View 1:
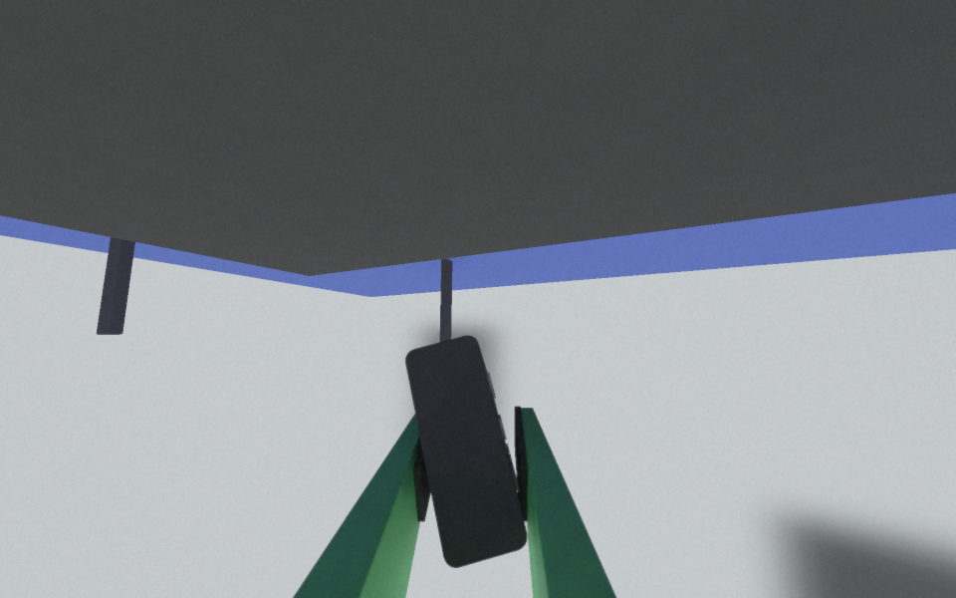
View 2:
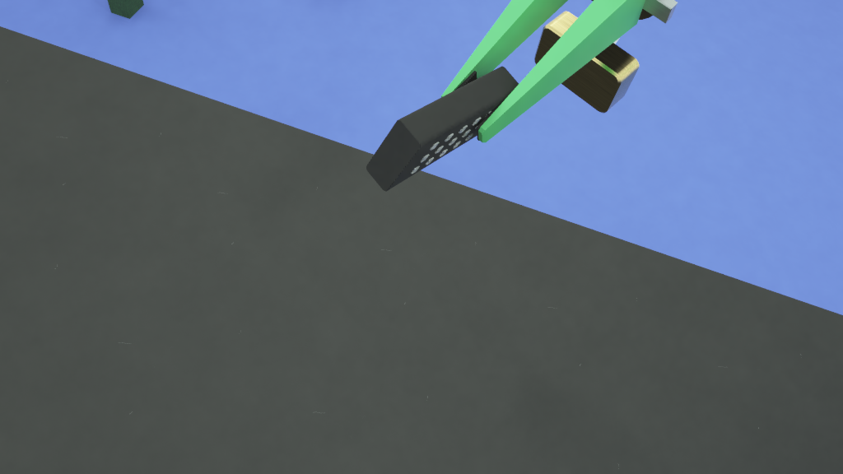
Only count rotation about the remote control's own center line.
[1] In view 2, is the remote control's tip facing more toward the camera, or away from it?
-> Toward
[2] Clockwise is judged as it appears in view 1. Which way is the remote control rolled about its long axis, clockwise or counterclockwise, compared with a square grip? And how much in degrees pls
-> 14° counterclockwise
